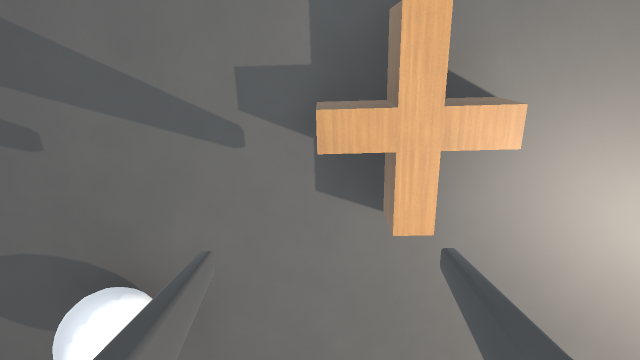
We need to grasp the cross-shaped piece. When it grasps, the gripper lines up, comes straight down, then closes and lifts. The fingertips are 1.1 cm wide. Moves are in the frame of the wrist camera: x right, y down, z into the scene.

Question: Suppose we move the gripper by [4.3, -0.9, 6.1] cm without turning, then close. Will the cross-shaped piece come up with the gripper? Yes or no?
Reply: Yes

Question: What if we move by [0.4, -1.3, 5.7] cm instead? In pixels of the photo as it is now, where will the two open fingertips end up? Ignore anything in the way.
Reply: [250, 215] and [414, 212]

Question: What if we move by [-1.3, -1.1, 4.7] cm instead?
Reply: [215, 221] and [386, 219]

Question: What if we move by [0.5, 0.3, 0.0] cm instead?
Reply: [227, 266] and [453, 264]
